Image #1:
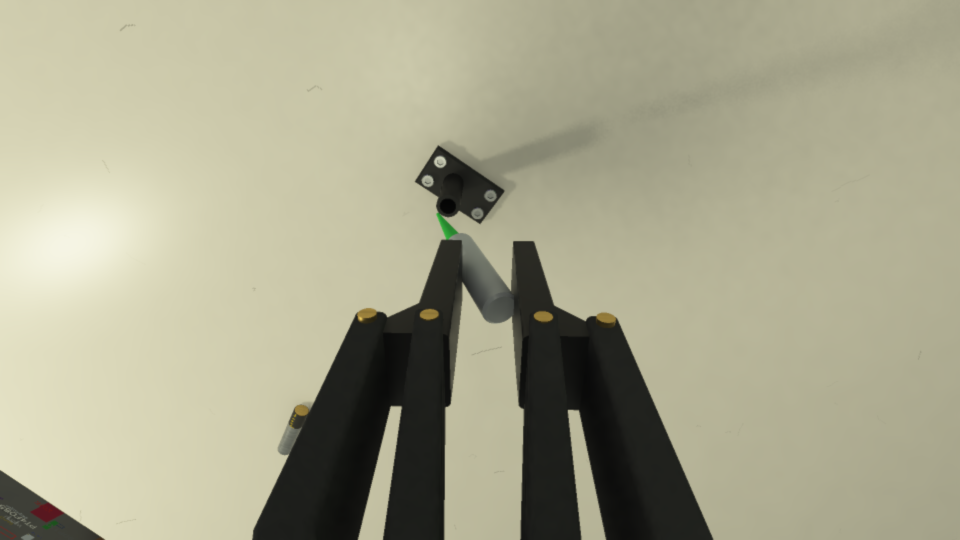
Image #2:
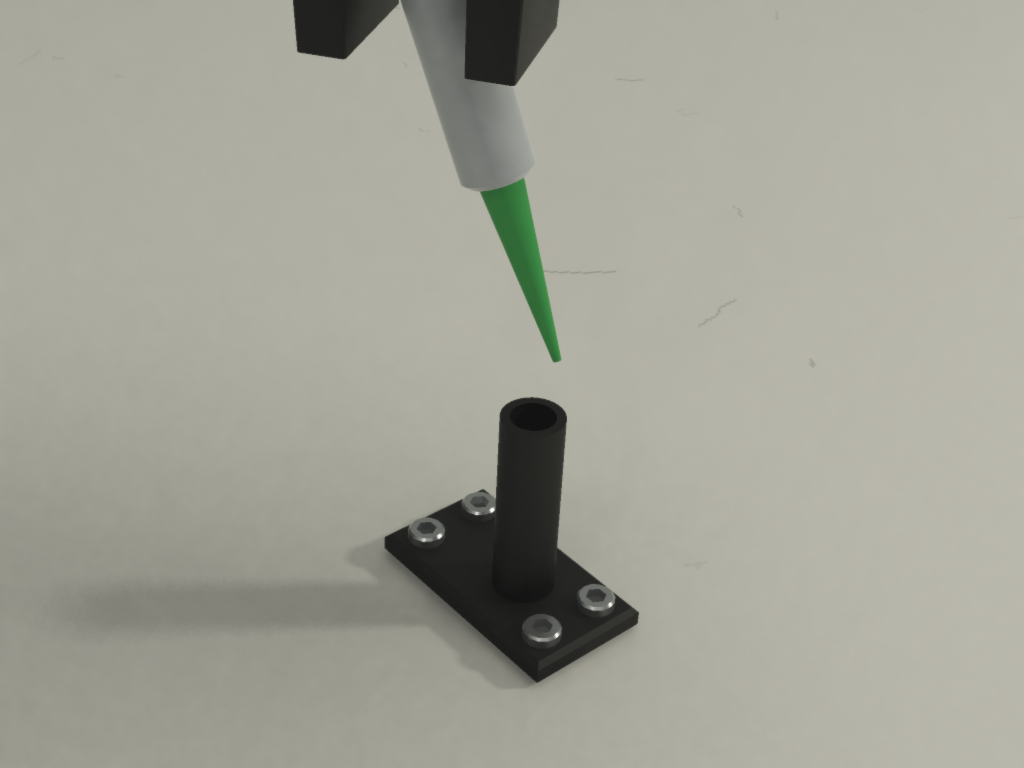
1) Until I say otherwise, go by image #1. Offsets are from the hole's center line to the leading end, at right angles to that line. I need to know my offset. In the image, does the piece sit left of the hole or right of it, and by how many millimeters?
Left of it, 3.6 mm
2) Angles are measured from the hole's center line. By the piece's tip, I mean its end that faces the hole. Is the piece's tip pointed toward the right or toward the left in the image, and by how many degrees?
Toward the left, 21°
